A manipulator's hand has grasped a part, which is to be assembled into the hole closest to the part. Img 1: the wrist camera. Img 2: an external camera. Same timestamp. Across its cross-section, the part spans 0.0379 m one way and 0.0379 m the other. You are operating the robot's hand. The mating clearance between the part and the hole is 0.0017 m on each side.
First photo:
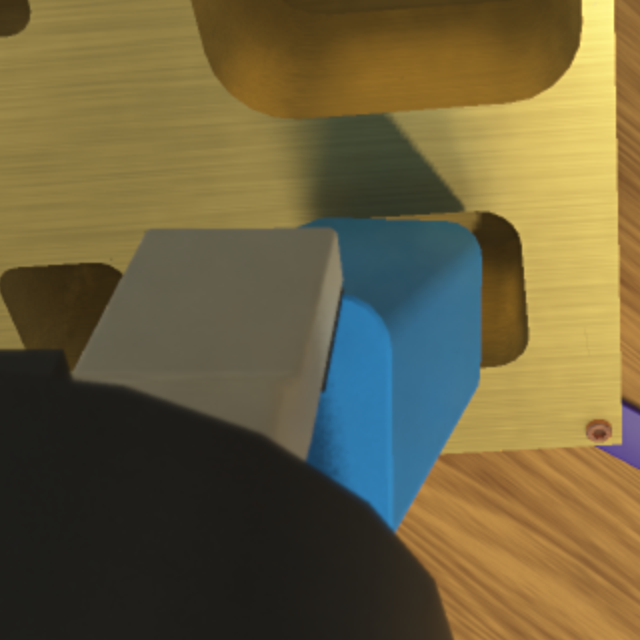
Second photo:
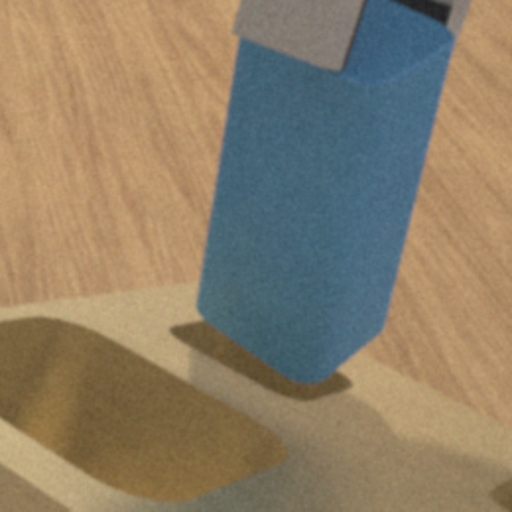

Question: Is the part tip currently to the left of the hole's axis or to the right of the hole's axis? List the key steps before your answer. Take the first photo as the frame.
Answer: Tip at [388, 313], hole at [430, 296]
Gap along the axis ≈ 15.5 mm
Pushed straight in, it lands at [394, 269]
Its miss has a component of 38.6 px to the left
Scale that way ≈ 4.67 px/mm
Offset = 38.6 / 4.67 = 8.3 mm
=> Left

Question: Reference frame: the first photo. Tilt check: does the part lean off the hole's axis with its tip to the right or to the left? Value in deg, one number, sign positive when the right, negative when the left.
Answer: 10

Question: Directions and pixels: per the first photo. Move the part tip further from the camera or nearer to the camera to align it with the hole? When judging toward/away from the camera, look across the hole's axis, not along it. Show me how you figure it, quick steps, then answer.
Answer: The first photo: tip at [388, 313], hole at [430, 296]
The second photo: tip at [289, 315], hole at [261, 356]
Let g be the gap along the axis, d the offset away from the first photo's camera, and s the offset to the right in the first photo
s ≈ -8.3 mm
In the first photo it looks 4.1 mm out along the axis: 0.59 g + 0.81 d + 0.02 s = 4.1
In the second photo it looks 12.2 mm out along the axis: 0.96 g + 0.23 d + 0.16 s = 12.2
Solving: g = 15.5 mm, d = -6.1 mm
=> Further

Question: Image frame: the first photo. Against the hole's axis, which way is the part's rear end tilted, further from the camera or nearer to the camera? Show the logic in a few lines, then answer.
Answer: Tip at [388, 313]
30 mm back along its center line: [352, 344]
If it were straight, that would be at [375, 411]
The difference has a component of 52.6 px nearer to the camera
At about 4.23 px/mm, that's 52.6 / 4.23 = 12.4 mm
Its rear end leans asin(12.4 / 30) = 24° that way, so its tip points further from the camera
=> Nearer

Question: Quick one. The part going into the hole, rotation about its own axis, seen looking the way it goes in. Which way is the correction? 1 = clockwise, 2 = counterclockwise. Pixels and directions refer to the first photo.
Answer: 2

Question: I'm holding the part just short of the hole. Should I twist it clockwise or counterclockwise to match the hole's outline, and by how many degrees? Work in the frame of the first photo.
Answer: Counterclockwise, 4 degrees.
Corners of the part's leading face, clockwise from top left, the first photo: [298, 219], [479, 224], [477, 405], [303, 396]
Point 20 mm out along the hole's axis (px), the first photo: [425, 354]
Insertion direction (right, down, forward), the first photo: [0.01, -0.65, 0.76]
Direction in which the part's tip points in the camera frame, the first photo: [0.13, -0.25, 0.96]
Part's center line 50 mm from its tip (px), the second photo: [322, 153]
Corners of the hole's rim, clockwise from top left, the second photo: [156, 328], [230, 315], [363, 384], [297, 405]
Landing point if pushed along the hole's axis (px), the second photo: [270, 372]

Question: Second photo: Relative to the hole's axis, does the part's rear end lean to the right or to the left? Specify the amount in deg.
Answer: Left, 5 degrees

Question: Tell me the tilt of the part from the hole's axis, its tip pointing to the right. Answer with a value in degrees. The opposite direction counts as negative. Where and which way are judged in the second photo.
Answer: 5
